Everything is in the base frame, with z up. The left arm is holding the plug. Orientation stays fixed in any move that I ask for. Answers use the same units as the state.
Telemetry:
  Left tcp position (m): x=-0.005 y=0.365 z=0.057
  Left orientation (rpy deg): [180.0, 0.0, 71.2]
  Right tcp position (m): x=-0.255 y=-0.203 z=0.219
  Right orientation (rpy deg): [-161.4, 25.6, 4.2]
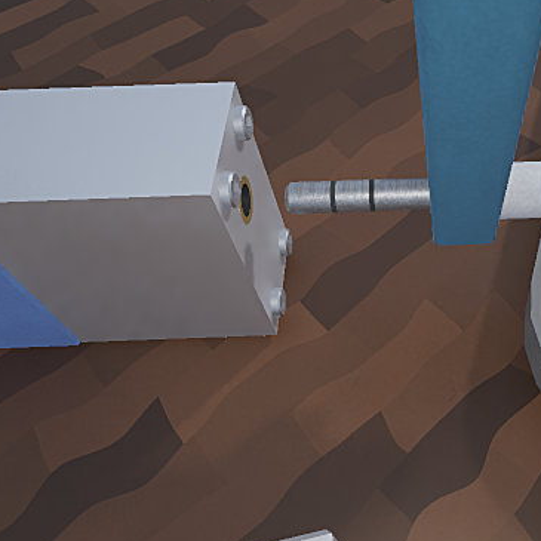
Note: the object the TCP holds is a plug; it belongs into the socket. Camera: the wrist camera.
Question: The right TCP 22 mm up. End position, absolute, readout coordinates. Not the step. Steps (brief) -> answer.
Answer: Now at x=-0.255 y=-0.203 z=0.219
Move by x=0.000 y=0.000 z=0.022
x: -0.255 + 0.000 = -0.255
y: -0.203 + 0.000 = -0.203
z: 0.219 + 0.022 = 0.241
=> x=-0.255 y=-0.203 z=0.241
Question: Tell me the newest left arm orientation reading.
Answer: [180.0, 0.0, 71.2]
